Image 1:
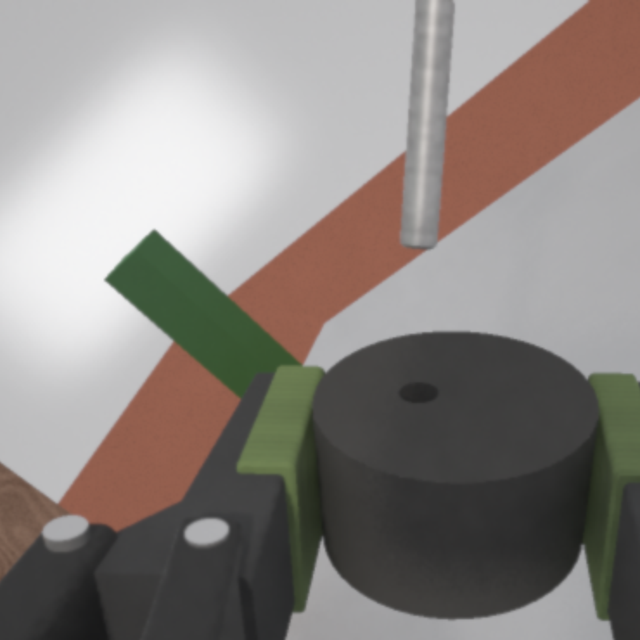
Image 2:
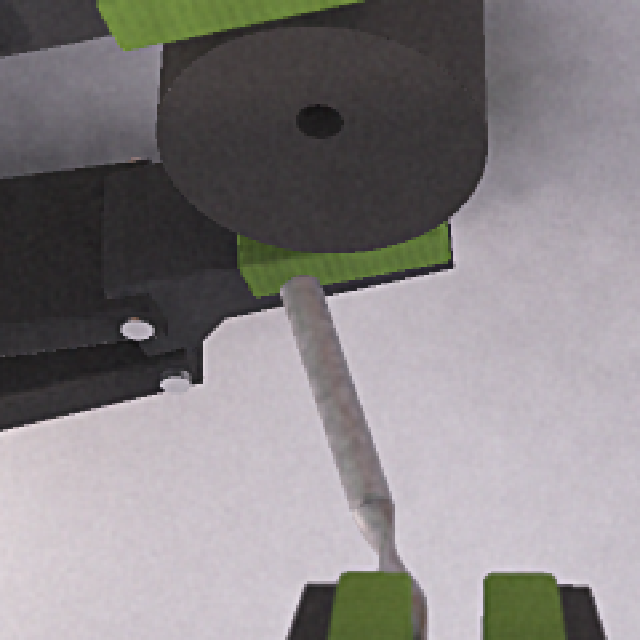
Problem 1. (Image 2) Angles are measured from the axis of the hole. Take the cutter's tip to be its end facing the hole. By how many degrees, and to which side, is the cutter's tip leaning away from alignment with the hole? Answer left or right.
17 degrees, left
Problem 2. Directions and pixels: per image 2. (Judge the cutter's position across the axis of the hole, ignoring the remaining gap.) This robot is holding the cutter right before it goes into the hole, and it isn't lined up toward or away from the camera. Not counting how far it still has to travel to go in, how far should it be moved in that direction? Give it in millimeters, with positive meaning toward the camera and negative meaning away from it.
+0.7 mm
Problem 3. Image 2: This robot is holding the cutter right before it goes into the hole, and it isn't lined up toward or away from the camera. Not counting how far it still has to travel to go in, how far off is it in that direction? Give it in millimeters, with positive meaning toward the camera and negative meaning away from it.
-0.7 mm
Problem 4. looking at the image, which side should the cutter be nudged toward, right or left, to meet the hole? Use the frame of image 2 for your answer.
right
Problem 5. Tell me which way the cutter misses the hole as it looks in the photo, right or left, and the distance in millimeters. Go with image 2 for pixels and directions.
Left, 1.9 millimeters
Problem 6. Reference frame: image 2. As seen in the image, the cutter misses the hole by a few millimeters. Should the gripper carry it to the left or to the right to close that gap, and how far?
To the right, 1.9 mm
